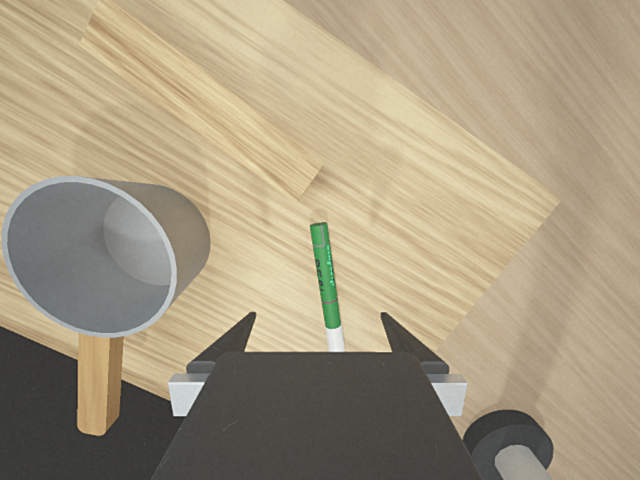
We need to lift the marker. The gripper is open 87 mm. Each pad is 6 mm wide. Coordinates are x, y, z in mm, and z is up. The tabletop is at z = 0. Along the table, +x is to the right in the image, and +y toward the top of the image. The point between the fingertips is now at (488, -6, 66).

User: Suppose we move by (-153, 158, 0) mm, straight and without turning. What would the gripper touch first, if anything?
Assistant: The pan

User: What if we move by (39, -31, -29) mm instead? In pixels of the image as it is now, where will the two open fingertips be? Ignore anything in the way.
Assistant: (313, 328) and (415, 328)

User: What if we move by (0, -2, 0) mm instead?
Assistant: (256, 316) and (380, 317)

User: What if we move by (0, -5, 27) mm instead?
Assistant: (246, 345) and (390, 345)

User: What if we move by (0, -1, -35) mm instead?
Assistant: (266, 292) and (370, 293)

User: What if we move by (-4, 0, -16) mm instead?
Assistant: (255, 303) and (369, 303)

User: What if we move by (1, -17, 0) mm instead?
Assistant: (258, 336) and (379, 336)

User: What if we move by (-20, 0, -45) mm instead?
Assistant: (245, 286) and (344, 287)

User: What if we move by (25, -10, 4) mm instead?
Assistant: (291, 330) and (416, 330)
